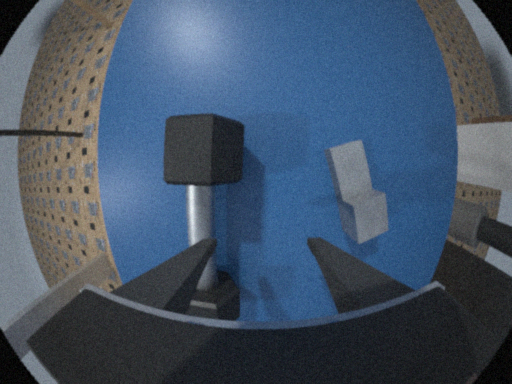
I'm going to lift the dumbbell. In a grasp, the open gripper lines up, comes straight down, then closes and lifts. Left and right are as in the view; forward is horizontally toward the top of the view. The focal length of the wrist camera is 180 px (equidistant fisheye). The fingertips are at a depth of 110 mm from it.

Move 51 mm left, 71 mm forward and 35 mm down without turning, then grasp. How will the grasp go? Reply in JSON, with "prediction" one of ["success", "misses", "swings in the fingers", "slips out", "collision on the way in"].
{"prediction": "collision on the way in"}

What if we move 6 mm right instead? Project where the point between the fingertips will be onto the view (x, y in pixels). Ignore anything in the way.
(271, 242)

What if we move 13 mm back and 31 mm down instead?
(261, 239)
